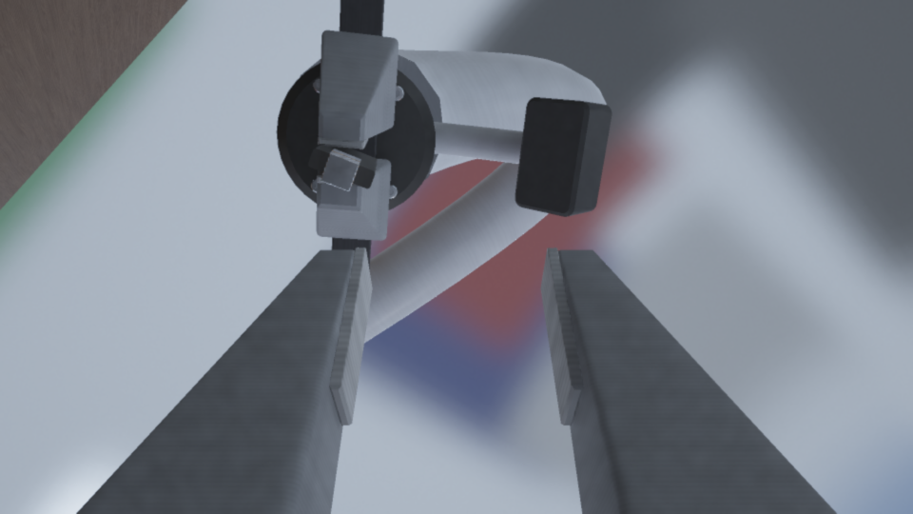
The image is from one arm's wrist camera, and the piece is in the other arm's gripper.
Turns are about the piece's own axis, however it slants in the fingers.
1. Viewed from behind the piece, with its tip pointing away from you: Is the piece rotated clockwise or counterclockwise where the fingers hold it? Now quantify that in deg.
17° counterclockwise
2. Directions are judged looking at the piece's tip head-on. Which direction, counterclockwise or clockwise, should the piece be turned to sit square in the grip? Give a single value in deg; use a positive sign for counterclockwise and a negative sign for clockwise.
17
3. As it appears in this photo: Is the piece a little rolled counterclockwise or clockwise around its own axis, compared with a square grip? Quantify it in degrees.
17° clockwise
